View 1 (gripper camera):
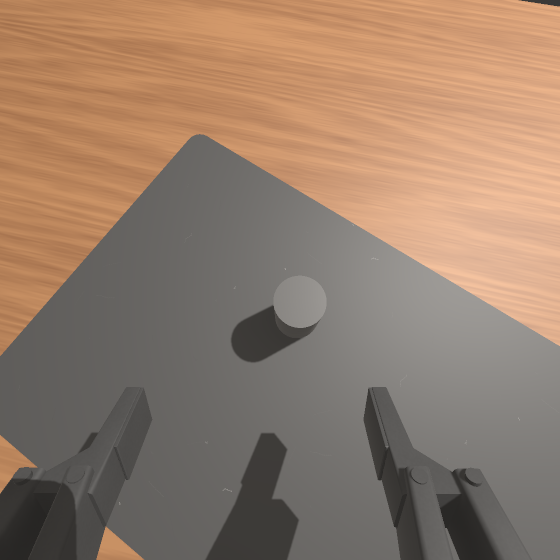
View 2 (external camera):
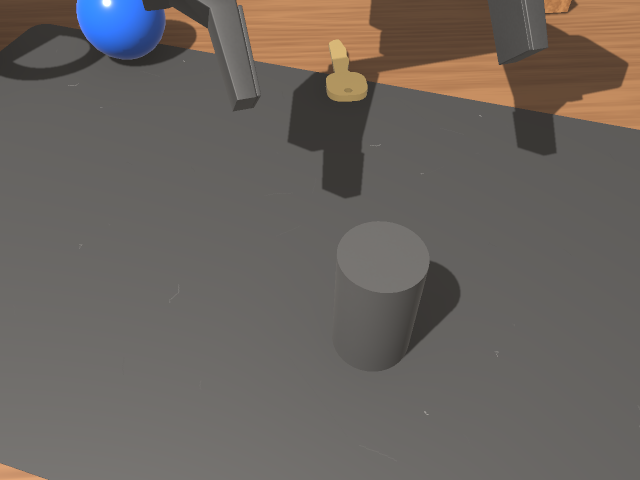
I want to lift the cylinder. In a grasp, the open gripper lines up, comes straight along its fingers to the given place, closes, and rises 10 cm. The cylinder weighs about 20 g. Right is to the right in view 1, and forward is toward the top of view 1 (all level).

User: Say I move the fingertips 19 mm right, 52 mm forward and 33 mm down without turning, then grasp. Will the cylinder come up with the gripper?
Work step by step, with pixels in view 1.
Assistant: Open fingertips: (220, 292) and (382, 292)
Their height above the table: 35 mm
Way in: clear.
The fingers overlap it by 20 mm from their tips.
Width at the pads: 25 mm
Once gripped, the pads press on it head-on.
Weight: about 20 g
Center of mass: (298, 309)
The pads can hold that.
Answer: Yes

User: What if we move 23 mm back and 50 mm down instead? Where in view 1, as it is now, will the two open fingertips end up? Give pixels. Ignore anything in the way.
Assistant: (180, 445) and (346, 445)

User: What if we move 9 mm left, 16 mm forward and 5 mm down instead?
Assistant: (134, 360) and (337, 360)
